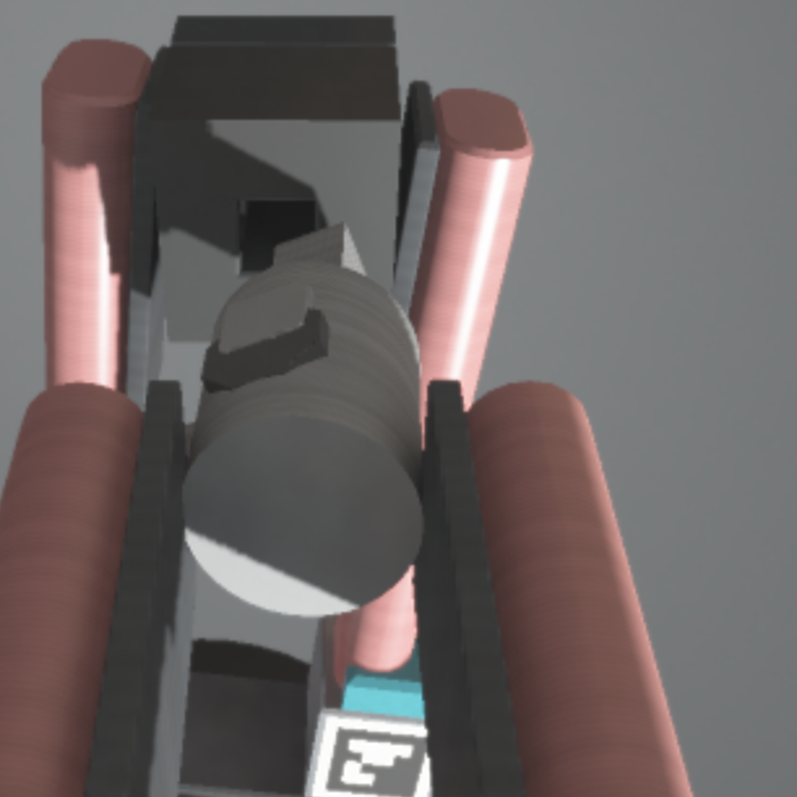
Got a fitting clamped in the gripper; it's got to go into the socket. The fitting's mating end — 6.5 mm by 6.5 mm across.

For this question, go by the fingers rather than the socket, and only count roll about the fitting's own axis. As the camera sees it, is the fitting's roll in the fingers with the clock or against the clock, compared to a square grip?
against the clock
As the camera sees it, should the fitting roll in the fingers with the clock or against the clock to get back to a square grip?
with the clock
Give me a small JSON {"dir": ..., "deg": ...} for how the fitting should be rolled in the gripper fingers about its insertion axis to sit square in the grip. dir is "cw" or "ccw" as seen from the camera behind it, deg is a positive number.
{"dir": "cw", "deg": 22}
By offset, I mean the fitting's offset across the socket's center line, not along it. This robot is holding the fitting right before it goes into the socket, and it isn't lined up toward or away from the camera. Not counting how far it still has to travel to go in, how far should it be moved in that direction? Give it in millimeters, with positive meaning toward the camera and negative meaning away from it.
+1 mm
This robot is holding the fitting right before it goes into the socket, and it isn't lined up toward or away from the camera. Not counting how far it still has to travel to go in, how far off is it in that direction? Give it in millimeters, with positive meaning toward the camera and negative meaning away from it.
-1 mm
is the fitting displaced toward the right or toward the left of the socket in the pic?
toward the right
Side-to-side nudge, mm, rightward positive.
-4 mm
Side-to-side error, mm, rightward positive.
4 mm
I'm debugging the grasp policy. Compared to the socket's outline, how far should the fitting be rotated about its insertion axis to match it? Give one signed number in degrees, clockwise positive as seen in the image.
22°
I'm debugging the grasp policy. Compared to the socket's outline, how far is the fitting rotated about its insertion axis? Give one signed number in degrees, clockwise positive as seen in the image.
-22°
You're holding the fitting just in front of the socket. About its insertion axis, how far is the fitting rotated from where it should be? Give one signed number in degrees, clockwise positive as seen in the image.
-22°
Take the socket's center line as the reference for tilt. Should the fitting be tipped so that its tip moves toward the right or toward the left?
Its tip should move toward the left.
